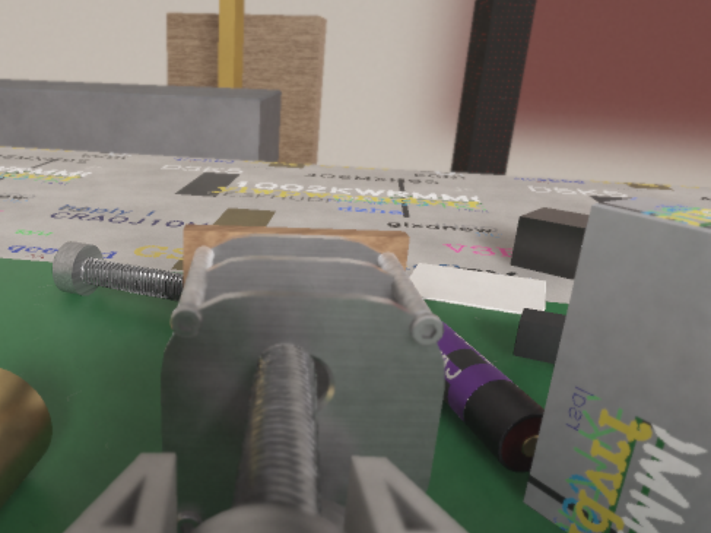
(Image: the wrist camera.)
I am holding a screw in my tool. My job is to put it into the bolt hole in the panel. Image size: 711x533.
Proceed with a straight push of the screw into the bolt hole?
No. Swing the screw's back end 3 degrees right and 3 degrees away from the camera, pivoting on its leading end. Move the screw 2 mm right and 5 mm away from the camera. Then slide it straight in.
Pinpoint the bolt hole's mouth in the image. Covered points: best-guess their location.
[298, 385]
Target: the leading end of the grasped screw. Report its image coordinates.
[285, 369]
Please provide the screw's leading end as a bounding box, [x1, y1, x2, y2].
[256, 342, 314, 395]
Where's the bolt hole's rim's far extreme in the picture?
[301, 413]
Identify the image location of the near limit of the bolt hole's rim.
[296, 357]
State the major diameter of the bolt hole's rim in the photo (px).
63 px
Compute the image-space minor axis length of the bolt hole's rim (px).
55 px
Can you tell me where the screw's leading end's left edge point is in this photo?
[256, 371]
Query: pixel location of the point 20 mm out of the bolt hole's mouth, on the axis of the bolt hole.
[304, 440]
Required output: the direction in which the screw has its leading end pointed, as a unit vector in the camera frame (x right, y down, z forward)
[0.09, -0.34, 0.94]
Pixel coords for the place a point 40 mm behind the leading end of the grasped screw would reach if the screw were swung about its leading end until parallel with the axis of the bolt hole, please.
[295, 497]
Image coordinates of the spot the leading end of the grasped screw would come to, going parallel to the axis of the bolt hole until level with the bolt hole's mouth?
[285, 365]
